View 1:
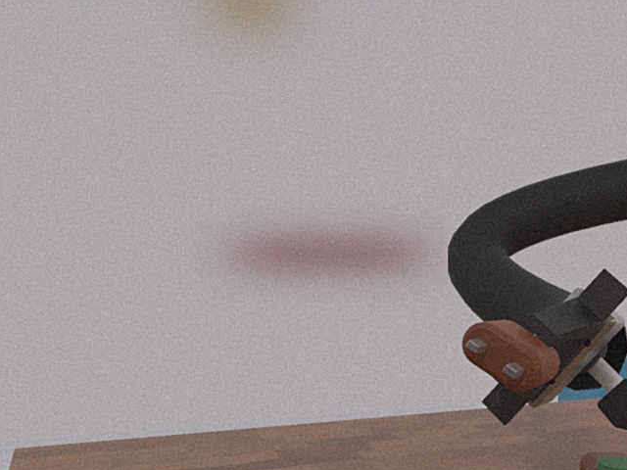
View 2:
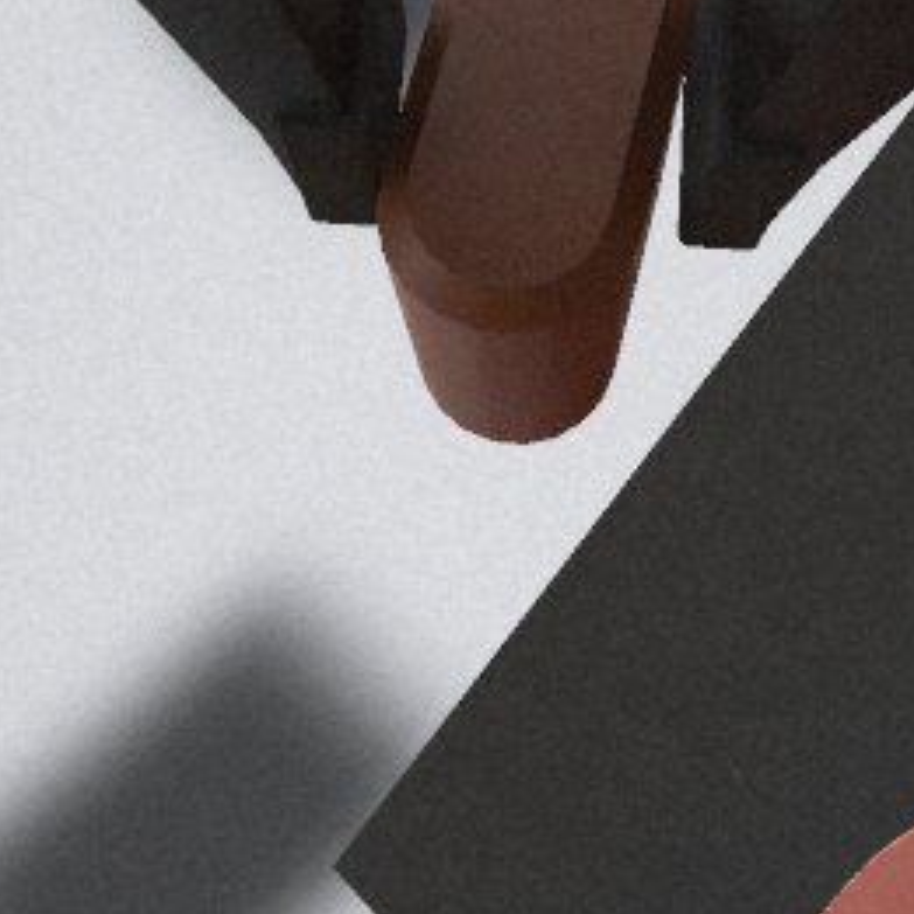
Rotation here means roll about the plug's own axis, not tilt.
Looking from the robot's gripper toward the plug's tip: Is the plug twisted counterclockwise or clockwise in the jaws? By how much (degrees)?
clockwise, 11 degrees

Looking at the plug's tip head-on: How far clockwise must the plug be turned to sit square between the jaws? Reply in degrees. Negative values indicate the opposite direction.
11

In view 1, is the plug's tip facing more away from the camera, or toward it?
toward

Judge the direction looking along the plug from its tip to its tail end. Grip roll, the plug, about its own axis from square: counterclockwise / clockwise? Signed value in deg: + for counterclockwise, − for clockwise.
11

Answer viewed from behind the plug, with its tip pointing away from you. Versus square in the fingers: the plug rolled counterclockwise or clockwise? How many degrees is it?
clockwise, 11 degrees
